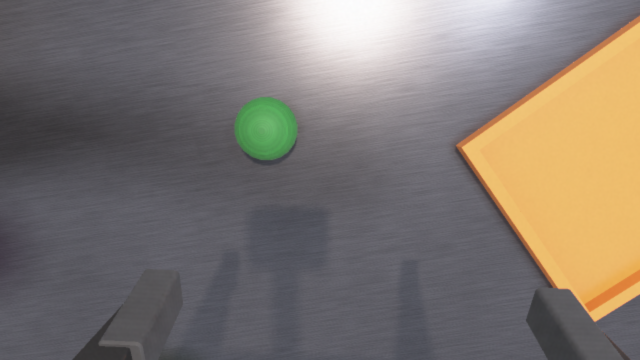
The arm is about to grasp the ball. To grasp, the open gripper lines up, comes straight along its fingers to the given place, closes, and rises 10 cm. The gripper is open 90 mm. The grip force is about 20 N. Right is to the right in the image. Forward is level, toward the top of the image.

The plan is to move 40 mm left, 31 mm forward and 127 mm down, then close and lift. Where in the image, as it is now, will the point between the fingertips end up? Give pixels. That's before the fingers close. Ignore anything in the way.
(265, 136)

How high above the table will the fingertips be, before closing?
19 mm

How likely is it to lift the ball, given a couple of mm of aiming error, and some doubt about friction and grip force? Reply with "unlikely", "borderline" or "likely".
likely

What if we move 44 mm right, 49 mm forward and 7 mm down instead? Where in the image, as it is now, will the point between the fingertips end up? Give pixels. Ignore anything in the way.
(529, 101)

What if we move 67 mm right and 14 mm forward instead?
(623, 244)

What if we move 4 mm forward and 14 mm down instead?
(352, 260)
